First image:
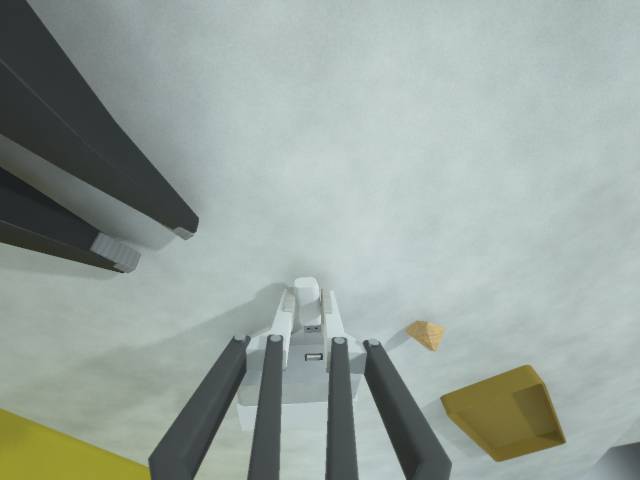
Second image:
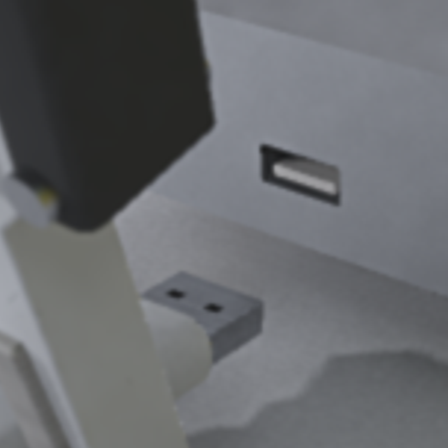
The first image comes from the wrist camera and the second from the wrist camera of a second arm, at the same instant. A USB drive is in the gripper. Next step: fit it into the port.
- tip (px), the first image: (313, 329)
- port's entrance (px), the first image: (313, 356)
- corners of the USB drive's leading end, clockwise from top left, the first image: (304, 327), (321, 326), (321, 332), (304, 333)
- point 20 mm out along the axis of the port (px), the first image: (315, 339)
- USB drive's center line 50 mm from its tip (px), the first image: (305, 282)
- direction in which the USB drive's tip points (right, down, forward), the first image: [0.07, 0.77, 0.64]
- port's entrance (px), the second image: (299, 174)
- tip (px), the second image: (221, 301)
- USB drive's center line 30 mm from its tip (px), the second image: (57, 400)
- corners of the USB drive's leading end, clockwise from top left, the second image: (180, 269), (265, 300), (262, 334), (179, 303)
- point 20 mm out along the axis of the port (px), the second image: (184, 231)
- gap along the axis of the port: 15.5 mm
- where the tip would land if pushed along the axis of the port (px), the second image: (306, 255)
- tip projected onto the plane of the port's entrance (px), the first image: (312, 343)
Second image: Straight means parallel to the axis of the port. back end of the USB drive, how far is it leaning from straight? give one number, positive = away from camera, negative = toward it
-10°
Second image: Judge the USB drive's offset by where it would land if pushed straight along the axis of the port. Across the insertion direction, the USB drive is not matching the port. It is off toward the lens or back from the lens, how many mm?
Back from the lens, 5.7 mm.
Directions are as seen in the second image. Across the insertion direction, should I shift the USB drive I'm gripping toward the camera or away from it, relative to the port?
I should shift it toward the camera.
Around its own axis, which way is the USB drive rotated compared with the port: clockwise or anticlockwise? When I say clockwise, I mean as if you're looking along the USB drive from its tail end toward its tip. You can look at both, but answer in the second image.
clockwise
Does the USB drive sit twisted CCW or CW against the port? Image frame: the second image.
It sits twisted 4° CW.
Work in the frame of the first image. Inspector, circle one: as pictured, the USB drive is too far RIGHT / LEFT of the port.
Left
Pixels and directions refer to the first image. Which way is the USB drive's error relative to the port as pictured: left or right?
Left
